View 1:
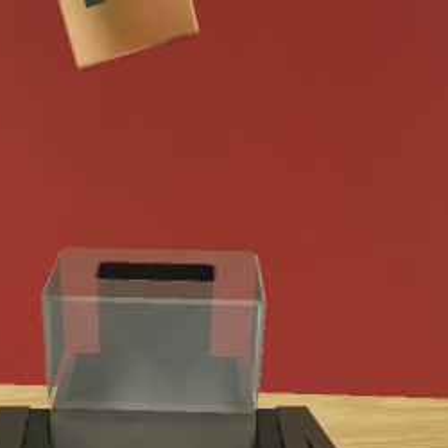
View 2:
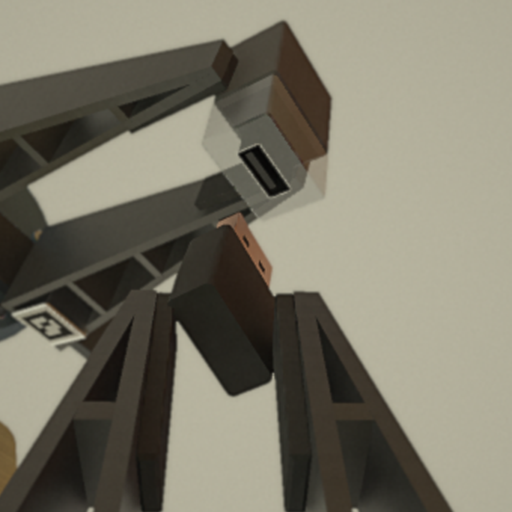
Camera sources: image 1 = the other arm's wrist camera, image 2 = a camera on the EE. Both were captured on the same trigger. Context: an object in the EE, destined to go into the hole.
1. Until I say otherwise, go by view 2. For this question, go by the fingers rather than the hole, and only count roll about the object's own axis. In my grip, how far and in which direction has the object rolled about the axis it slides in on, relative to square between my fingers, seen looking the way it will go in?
31° counterclockwise
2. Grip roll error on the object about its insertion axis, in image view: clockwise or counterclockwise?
counterclockwise
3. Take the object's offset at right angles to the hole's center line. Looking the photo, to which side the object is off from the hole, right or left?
Left
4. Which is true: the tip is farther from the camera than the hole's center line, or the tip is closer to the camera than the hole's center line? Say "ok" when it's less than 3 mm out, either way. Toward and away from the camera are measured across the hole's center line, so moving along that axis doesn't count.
ok
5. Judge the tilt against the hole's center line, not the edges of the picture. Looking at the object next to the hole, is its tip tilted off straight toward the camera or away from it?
Its tip is tilted off away from the camera.
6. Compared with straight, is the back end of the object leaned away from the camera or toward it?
Toward the camera
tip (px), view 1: (139, 52)
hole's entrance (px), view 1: (155, 272)
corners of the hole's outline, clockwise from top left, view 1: (101, 262), (212, 265), (213, 281), (96, 279)
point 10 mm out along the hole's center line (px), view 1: (156, 180)
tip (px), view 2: (245, 245)
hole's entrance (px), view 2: (264, 171)
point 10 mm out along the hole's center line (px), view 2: (258, 205)
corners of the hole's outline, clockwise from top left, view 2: (237, 153), (258, 143), (291, 189), (269, 197)
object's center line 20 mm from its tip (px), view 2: (231, 301)
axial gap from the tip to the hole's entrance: 22.2 mm
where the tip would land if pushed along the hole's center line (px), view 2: (260, 165)
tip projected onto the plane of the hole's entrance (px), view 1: (140, 271)
